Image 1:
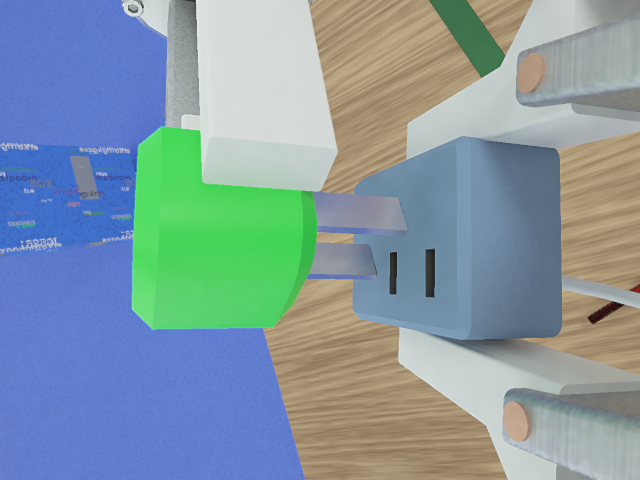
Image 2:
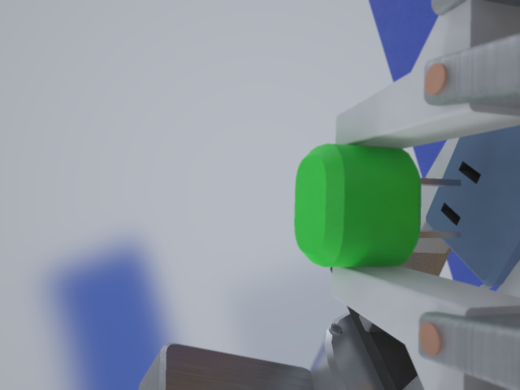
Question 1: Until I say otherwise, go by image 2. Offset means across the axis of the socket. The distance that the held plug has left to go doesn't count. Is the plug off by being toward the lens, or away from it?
Toward the lens, 3.7 mm.
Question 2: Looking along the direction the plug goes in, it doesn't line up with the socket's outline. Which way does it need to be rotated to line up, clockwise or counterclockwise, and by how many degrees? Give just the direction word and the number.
clockwise 31.7
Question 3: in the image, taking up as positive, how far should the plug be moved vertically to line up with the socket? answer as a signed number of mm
+3.9 mm
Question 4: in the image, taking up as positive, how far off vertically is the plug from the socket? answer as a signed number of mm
-3.9 mm
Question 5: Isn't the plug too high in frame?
No
